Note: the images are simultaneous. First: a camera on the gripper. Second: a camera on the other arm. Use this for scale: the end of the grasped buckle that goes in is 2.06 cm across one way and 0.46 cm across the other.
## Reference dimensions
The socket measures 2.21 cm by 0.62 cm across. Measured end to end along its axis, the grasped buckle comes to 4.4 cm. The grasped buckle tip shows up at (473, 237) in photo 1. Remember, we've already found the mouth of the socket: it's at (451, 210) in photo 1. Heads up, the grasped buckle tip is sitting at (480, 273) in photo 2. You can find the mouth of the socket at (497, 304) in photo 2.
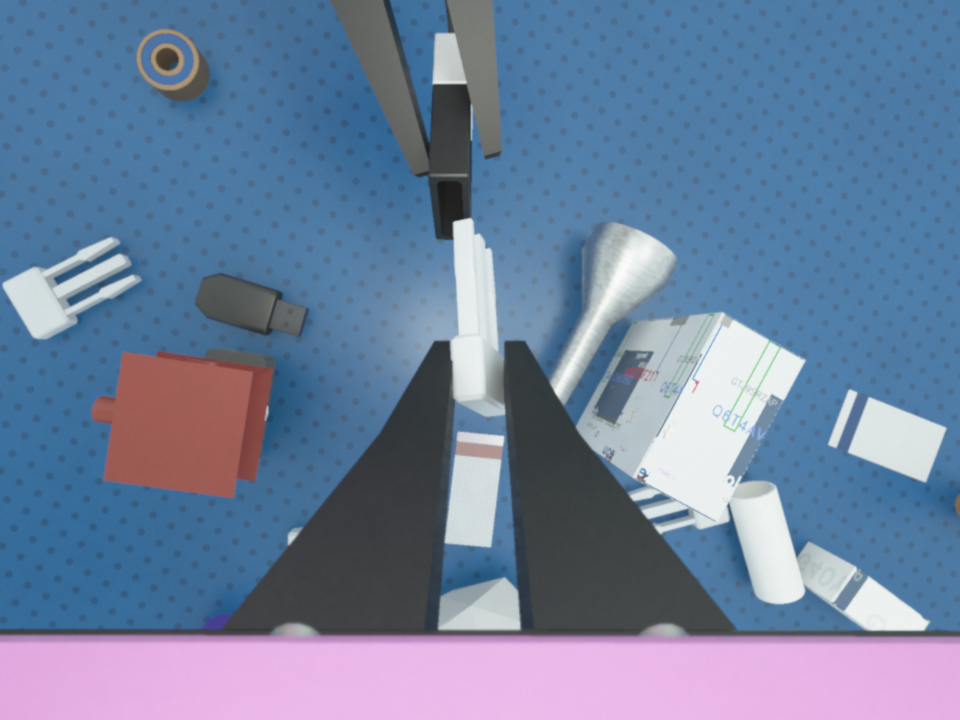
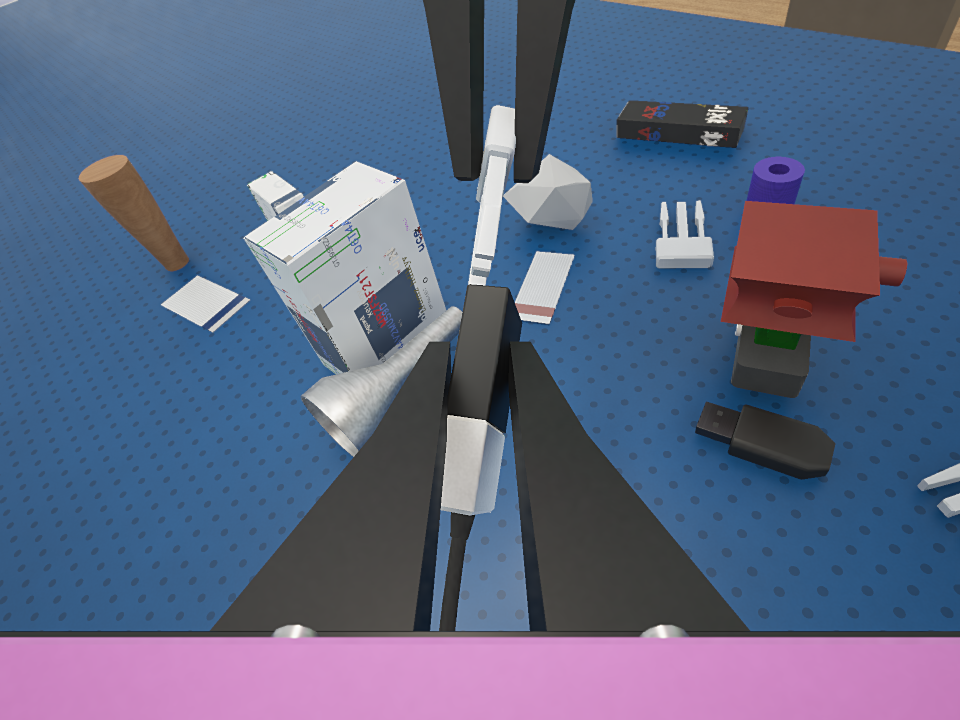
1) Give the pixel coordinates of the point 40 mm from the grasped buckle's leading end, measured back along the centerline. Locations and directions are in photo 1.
(482, 391)
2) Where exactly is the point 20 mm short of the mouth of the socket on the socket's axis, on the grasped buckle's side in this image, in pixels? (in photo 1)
(449, 277)
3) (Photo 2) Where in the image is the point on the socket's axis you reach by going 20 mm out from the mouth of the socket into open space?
(509, 230)
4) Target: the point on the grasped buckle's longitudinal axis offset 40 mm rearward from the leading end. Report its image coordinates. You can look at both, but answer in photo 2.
(498, 149)
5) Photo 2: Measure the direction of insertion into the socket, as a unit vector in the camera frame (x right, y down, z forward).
[-0.16, 0.96, -0.21]
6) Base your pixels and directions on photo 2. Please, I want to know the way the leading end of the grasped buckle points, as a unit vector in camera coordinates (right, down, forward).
[-0.13, 0.93, -0.35]
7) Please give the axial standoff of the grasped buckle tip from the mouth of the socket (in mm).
8.0 mm
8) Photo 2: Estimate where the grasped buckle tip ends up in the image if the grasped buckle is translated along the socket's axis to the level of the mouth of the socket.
(475, 303)
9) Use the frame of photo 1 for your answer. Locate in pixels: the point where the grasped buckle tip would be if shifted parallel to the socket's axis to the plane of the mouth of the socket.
(473, 212)
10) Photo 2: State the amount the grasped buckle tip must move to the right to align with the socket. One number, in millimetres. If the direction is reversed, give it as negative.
5.5
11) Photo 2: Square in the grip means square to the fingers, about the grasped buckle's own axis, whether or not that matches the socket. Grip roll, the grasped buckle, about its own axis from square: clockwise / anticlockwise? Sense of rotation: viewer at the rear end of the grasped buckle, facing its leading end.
Anticlockwise
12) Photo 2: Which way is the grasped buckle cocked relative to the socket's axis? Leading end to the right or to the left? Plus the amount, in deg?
Right, 2°
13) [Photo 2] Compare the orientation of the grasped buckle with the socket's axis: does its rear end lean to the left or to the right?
Left
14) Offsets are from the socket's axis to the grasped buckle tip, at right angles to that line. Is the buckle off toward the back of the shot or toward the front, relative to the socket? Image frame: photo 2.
Toward the back
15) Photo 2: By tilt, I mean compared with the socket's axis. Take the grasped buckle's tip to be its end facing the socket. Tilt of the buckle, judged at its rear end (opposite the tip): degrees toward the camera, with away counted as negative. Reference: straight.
-8°
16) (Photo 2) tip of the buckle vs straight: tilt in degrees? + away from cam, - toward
-8°
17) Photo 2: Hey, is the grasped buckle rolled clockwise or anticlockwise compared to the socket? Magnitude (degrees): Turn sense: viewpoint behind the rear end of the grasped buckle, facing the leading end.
Anticlockwise, 17°
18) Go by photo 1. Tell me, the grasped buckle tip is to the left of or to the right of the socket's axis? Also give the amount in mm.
Right, 5.8 mm
